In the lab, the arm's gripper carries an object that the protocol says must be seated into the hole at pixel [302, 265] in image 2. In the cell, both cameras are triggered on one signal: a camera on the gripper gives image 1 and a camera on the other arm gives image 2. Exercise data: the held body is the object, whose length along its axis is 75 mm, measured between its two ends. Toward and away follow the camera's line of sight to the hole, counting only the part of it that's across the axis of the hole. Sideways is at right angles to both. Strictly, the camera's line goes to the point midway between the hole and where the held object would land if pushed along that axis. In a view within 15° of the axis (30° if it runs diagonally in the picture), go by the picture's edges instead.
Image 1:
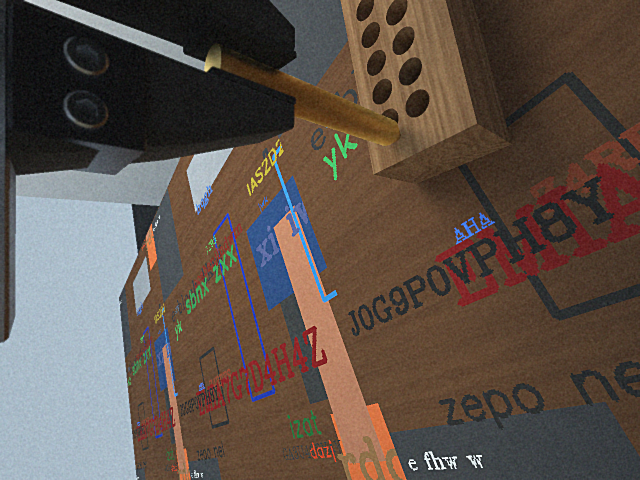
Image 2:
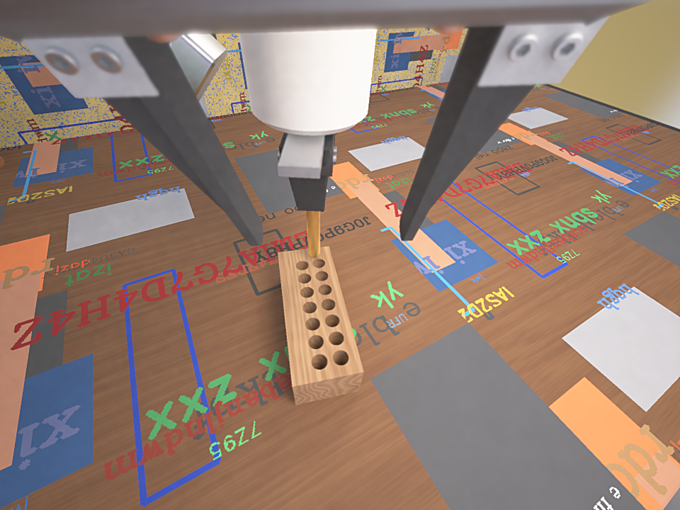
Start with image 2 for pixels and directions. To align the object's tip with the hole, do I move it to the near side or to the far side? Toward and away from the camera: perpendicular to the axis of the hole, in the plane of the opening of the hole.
near side
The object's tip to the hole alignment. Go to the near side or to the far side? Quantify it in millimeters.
9 mm to the near side
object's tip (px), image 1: (396, 136)
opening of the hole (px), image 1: (417, 103)
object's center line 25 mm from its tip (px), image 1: (354, 120)
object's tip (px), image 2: (314, 256)
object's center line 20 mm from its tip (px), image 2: (313, 239)
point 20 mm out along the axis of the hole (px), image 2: (301, 248)
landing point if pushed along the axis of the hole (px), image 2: (314, 256)
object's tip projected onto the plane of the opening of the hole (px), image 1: (396, 136)
